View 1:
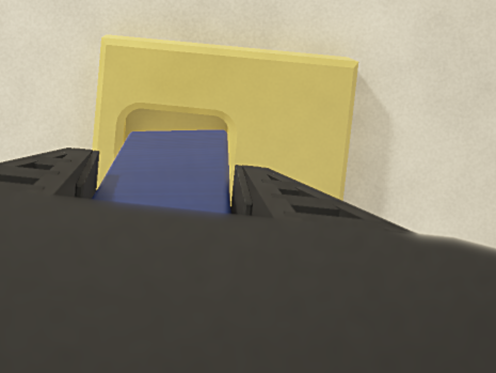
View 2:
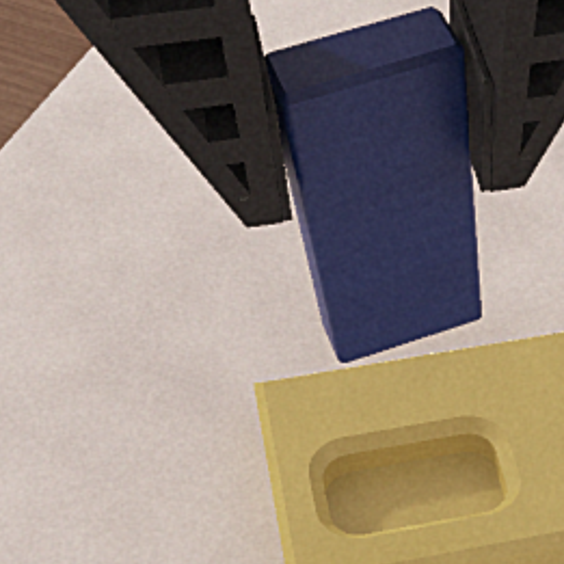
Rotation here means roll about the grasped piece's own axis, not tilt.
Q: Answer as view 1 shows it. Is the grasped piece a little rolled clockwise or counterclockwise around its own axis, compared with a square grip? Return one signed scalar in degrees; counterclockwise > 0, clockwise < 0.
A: 8
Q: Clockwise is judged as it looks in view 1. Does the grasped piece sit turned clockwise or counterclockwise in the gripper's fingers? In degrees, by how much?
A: counterclockwise, 8 degrees
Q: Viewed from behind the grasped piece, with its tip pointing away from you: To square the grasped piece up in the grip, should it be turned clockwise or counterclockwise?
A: clockwise
